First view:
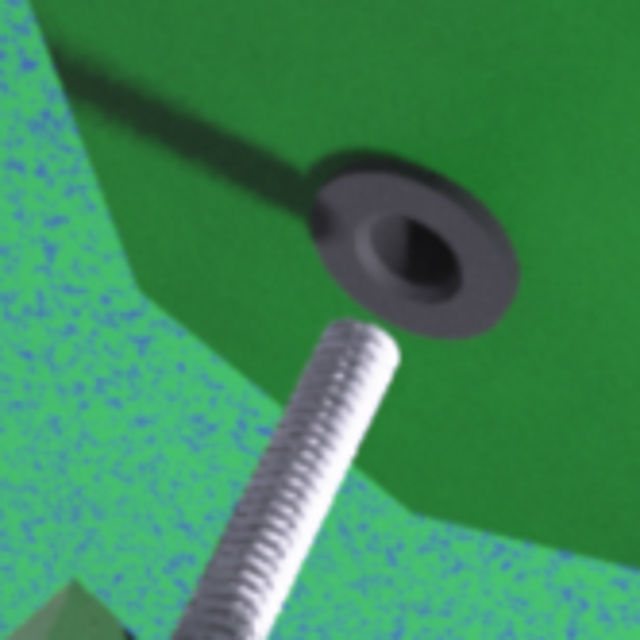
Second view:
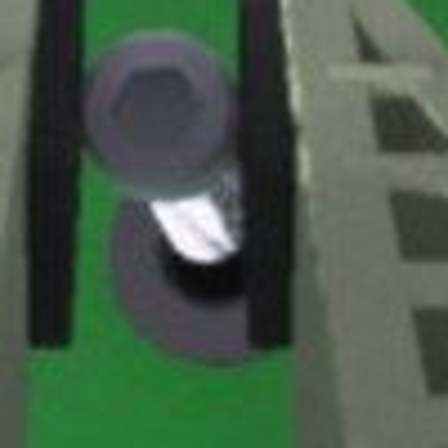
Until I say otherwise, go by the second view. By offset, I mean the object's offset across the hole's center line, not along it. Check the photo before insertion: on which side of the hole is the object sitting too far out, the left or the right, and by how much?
The left, 0.6 mm

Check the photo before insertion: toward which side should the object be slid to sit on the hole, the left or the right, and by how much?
The right, 0.6 mm

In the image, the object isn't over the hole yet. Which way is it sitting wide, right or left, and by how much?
Left, 0.6 mm

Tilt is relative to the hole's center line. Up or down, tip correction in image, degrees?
Down 7°

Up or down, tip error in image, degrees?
Up 7°

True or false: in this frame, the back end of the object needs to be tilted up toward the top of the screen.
True

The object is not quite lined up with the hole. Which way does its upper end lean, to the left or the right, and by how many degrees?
To the left, 3°

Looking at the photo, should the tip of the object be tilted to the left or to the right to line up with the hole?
To the left.
